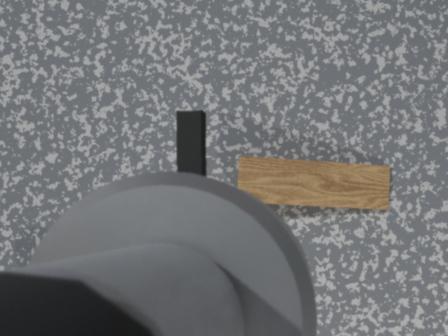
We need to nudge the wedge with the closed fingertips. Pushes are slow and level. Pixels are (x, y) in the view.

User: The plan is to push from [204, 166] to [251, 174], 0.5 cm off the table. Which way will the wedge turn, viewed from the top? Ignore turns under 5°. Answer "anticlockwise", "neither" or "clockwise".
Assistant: neither

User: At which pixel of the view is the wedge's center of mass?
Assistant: [296, 182]

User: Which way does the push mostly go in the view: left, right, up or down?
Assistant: right
